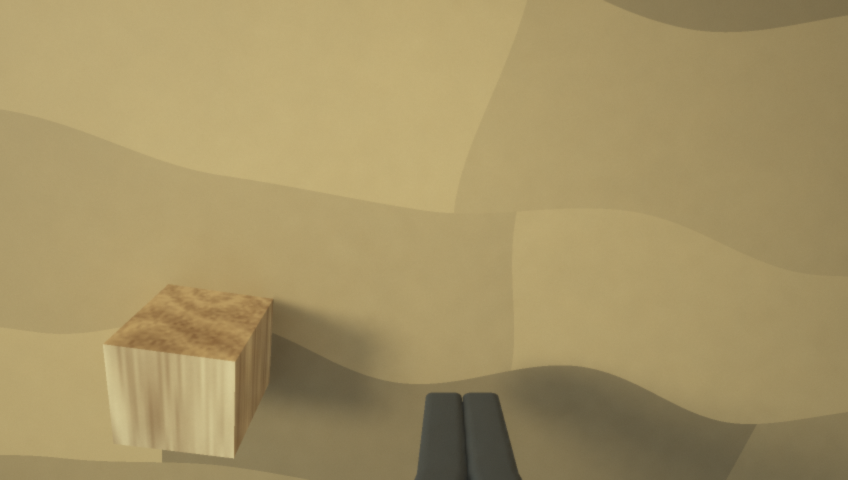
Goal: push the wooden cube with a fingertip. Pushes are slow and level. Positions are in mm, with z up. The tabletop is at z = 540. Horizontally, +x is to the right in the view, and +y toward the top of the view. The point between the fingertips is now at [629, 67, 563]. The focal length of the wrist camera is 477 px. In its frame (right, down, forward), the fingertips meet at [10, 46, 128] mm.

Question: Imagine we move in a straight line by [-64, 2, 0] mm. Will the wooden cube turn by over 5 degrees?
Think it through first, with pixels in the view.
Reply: The push goes from [461, 411] to [221, 404].
In the view, it goes mostly left.
The center of mass is at [199, 366]. Projected to the push's height, it's at [186, 383].
The push's line passes below the center of mass.
Pushing left, below the center of mass, turns it clockwise.
Answer: Yes

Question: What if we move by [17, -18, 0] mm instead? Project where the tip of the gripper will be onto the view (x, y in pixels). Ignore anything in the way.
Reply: [520, 462]
